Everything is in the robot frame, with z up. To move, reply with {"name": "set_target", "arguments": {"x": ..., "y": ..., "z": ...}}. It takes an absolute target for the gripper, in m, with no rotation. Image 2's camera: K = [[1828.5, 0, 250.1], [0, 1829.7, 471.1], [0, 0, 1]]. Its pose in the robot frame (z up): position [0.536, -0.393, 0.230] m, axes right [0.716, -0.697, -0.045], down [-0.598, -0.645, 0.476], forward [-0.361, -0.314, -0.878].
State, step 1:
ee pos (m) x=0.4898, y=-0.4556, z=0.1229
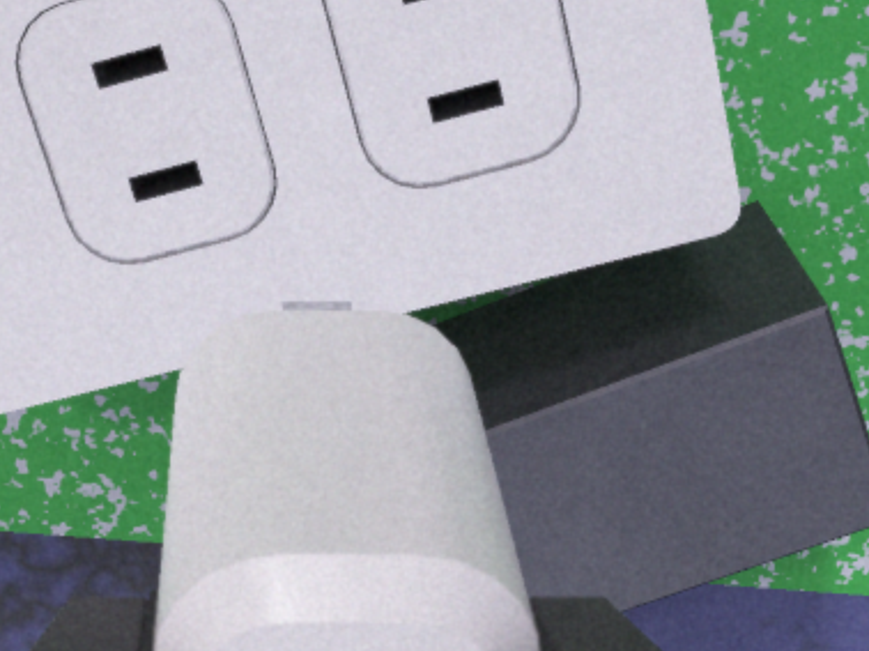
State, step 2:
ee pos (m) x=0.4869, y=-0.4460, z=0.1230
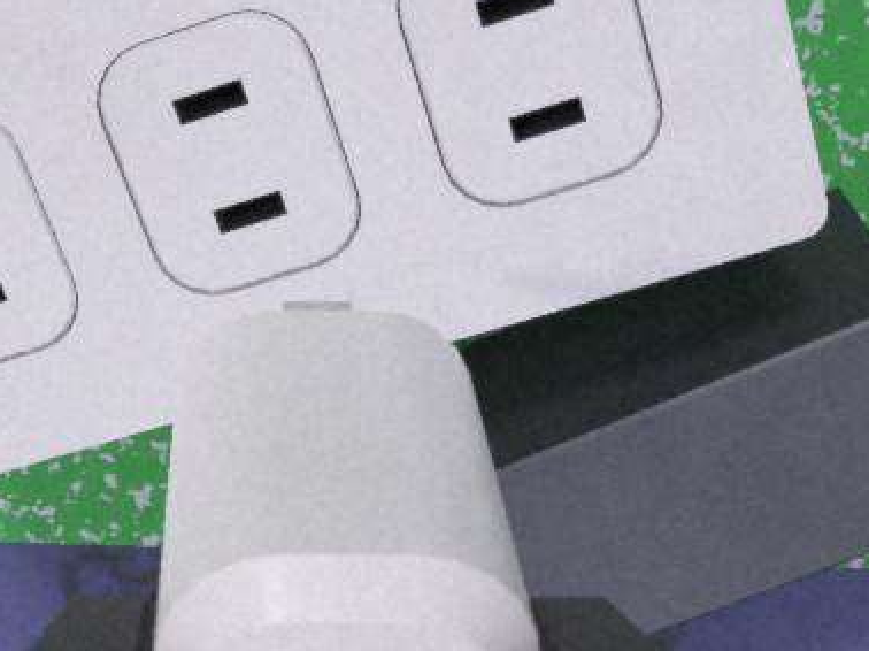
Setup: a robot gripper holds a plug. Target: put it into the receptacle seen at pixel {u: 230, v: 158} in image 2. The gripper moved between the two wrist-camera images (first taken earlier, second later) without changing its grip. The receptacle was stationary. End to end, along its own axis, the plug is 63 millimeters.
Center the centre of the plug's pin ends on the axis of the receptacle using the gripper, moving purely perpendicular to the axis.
{"name": "set_target", "arguments": {"x": 0.4873, "y": -0.4320, "z": 0.1230}}
